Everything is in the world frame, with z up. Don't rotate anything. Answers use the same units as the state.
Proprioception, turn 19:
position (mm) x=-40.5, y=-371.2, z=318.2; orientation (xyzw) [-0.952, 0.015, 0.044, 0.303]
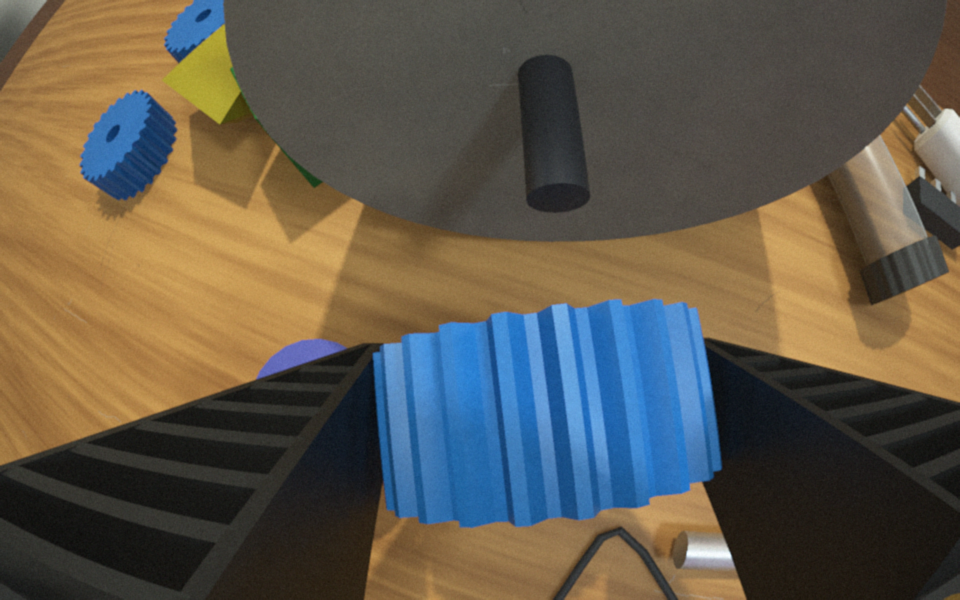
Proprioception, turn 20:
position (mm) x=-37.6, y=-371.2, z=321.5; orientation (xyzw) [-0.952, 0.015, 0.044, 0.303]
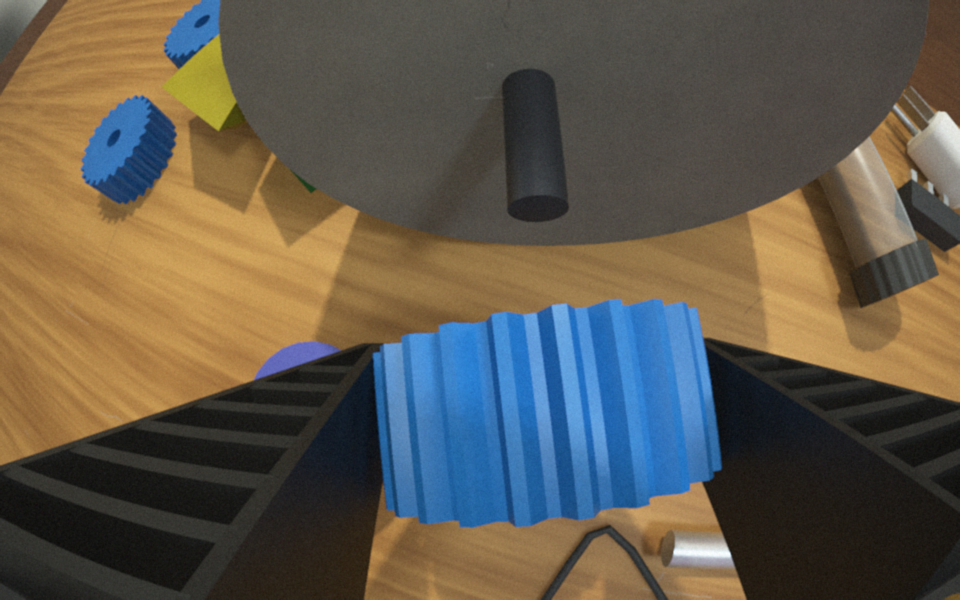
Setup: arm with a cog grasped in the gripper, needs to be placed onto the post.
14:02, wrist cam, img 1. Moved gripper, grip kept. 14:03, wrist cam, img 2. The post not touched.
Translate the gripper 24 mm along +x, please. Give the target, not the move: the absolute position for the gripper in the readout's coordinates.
x=-13.6, y=-371.2, z=321.5

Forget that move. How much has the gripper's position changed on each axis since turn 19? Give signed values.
x=2.9, y=0.0, z=3.3

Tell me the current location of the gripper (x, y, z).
x=-37.6, y=-371.2, z=321.5
